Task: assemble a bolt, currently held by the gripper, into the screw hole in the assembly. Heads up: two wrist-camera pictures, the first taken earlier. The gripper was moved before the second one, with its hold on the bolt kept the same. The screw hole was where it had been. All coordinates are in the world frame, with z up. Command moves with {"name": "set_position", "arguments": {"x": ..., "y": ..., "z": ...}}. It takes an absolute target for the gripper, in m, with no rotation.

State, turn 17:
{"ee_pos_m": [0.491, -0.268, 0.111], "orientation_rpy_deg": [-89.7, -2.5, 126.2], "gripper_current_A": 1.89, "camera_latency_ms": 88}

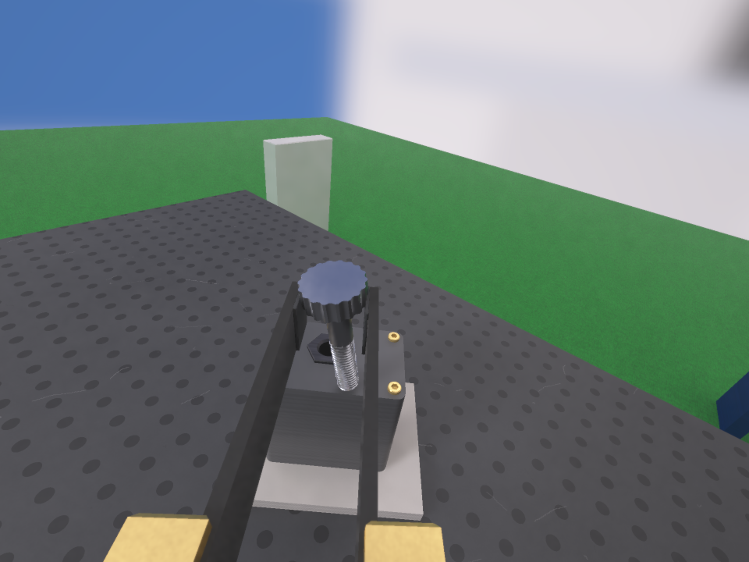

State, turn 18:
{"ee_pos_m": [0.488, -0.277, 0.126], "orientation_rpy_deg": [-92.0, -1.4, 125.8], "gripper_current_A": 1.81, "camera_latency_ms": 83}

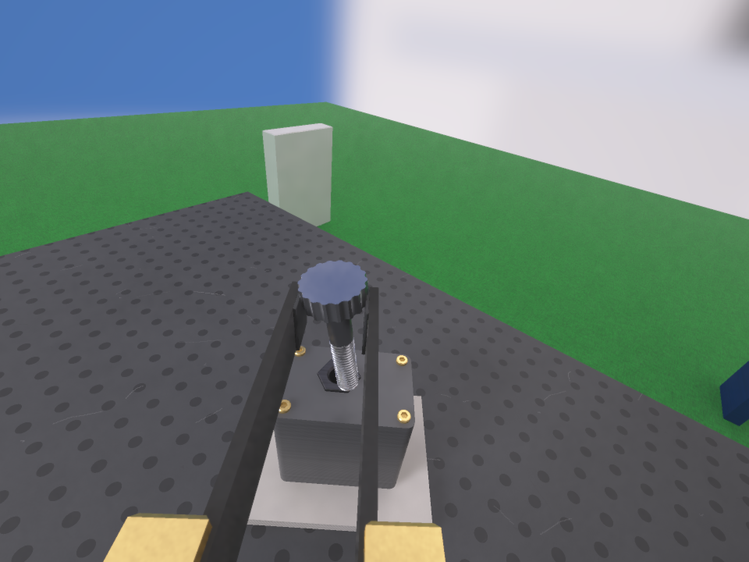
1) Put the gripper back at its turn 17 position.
{"name": "set_position", "arguments": {"x": 0.491, "y": -0.268, "z": 0.111}}
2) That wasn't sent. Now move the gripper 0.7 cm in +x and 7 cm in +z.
{"name": "set_position", "arguments": {"x": 0.495, "y": -0.277, "z": 0.196}}
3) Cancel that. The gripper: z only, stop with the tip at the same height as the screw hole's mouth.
{"name": "set_position", "arguments": {"x": 0.488, "y": -0.277, "z": 0.111}}
